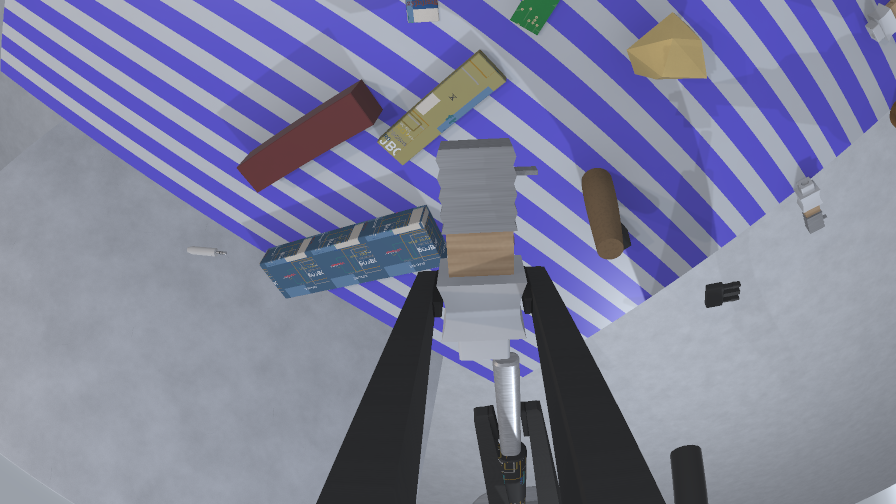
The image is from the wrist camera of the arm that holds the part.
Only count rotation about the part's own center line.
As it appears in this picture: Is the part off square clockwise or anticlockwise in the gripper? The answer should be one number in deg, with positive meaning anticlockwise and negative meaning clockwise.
0
